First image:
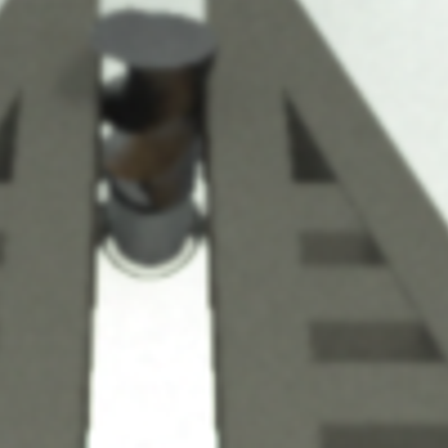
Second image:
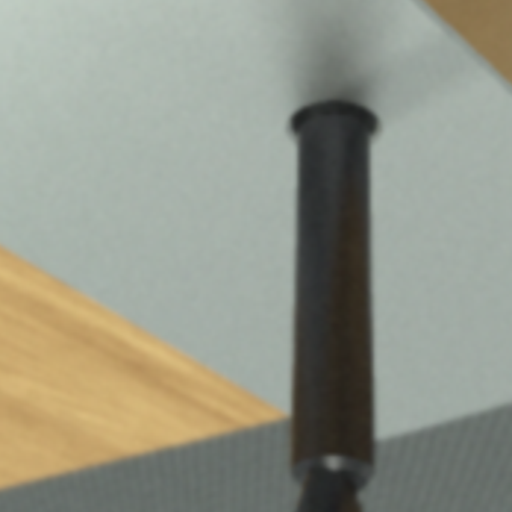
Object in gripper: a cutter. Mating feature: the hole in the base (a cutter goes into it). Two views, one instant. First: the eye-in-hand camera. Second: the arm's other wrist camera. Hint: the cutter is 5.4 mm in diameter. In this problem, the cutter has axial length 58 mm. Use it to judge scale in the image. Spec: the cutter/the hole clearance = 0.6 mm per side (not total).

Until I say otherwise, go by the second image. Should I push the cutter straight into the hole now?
Yes. It's lined up and straight, so slide it straight in.
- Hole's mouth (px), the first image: (150, 226)
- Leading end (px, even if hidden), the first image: (150, 229)
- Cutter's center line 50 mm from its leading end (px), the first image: (152, 79)
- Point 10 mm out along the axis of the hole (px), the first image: (149, 204)
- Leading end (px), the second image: (333, 128)
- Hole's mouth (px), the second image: (334, 128)
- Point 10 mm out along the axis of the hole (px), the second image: (334, 248)
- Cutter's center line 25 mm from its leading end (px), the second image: (332, 463)
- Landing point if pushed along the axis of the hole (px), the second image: (333, 127)
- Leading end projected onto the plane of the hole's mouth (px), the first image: (150, 229)
